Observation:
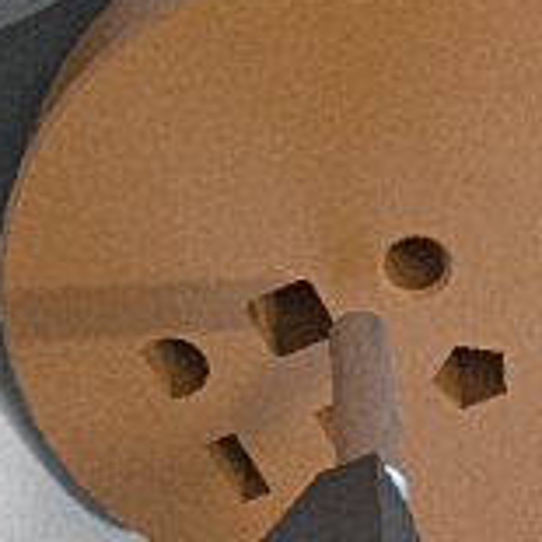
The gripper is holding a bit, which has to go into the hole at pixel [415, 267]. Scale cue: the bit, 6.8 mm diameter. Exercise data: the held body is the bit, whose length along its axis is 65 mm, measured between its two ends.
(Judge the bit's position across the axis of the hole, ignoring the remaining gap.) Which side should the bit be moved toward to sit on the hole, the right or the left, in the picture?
right
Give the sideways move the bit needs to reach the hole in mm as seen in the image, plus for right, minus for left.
+6.9 mm
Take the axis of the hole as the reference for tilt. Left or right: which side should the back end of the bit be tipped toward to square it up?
Left
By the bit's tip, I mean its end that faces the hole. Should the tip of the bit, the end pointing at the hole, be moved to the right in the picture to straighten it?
Yes
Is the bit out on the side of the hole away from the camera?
Yes
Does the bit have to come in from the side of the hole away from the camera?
Yes
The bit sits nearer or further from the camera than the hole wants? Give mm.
Further, 3.8 mm.
